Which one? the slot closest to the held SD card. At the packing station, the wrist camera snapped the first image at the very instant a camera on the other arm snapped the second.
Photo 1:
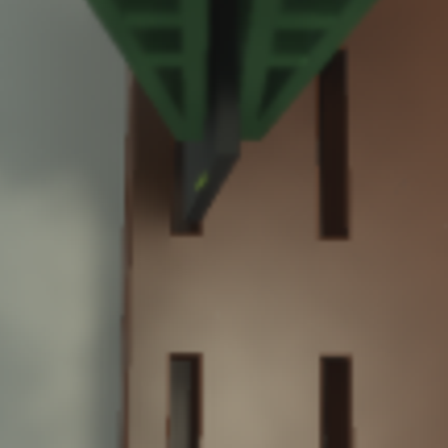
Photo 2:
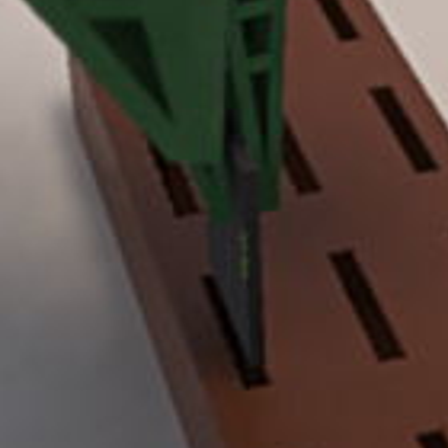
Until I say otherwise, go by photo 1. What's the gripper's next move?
It's lined up and straight, so slide it straight in.
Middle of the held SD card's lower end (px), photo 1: (193, 128)
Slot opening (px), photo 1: (188, 136)
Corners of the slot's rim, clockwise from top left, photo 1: (174, 40), (203, 41), (201, 234), (172, 233)
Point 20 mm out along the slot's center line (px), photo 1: (206, 84)
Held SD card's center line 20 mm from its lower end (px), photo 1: (213, 74)
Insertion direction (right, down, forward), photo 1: [-0.10, 0.16, 0.98]
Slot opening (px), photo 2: (234, 328)
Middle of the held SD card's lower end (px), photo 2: (236, 312)
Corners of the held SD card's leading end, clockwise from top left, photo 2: (209, 263), (223, 260), (266, 364), (251, 367)
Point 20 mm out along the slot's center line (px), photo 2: (227, 211)
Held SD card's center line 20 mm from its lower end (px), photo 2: (229, 194)
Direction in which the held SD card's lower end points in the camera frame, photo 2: [0.00, 0.75, 0.66]
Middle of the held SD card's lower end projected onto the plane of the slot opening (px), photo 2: (237, 326)
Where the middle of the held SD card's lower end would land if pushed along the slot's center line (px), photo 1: (191, 134)
